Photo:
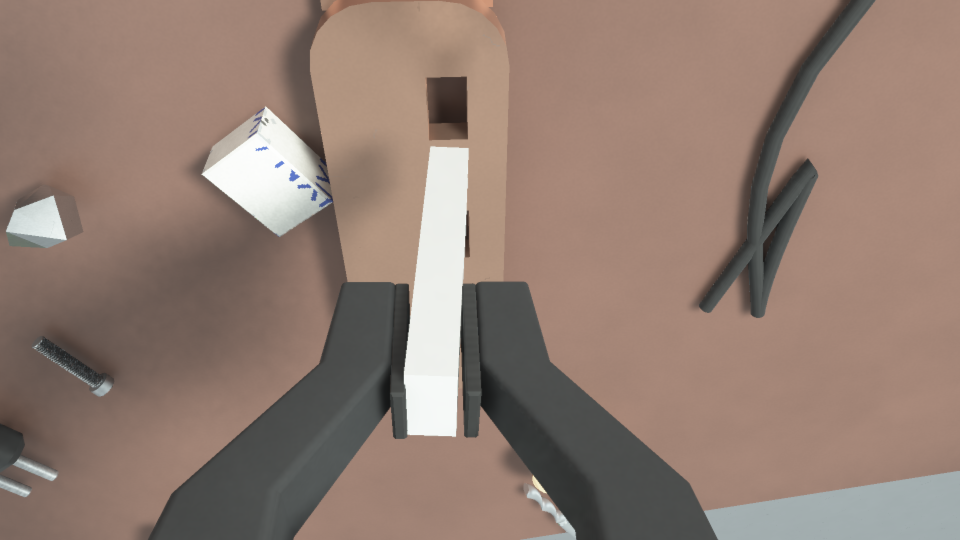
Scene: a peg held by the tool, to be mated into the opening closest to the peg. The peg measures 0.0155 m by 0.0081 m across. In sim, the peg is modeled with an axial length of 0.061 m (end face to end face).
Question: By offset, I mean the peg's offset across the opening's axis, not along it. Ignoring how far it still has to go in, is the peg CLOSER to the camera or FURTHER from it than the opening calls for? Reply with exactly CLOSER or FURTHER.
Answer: FURTHER
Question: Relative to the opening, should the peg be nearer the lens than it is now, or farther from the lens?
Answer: Nearer
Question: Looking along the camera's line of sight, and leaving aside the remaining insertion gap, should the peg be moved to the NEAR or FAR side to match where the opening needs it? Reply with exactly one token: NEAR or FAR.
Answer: NEAR
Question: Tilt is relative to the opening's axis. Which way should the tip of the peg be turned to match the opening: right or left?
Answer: Left
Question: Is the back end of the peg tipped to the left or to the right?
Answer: left
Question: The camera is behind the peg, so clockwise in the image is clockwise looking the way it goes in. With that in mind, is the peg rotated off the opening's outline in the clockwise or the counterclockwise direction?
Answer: It's rotated off in the clockwise direction.
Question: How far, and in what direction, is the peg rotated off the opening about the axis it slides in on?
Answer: 2 degrees clockwise
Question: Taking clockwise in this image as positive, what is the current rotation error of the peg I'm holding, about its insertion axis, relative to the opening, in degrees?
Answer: +2°
